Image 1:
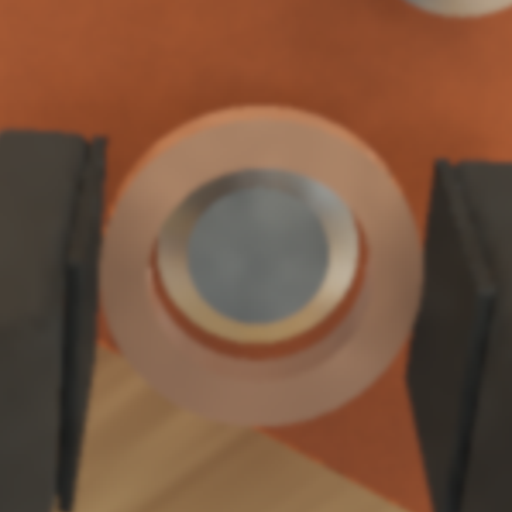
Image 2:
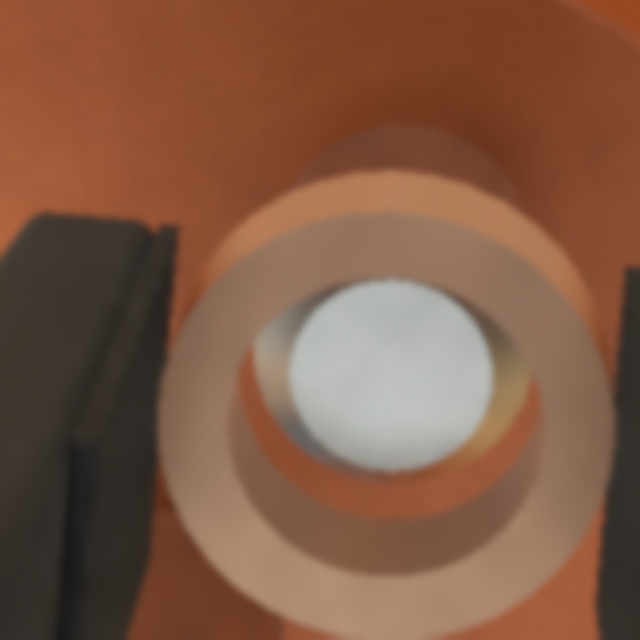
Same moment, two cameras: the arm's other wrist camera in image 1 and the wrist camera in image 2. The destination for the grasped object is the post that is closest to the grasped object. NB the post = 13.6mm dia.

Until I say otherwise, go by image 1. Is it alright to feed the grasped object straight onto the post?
Yes. It's lined up and straight, so guide it straight on.
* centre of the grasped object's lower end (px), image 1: (258, 258)
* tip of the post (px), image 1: (258, 257)
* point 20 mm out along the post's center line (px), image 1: (271, 362)
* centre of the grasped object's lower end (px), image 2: (390, 377)
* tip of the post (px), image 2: (390, 376)
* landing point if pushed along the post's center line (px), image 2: (391, 375)
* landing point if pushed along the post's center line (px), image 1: (258, 258)

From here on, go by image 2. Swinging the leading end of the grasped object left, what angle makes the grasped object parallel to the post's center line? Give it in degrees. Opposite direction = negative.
0
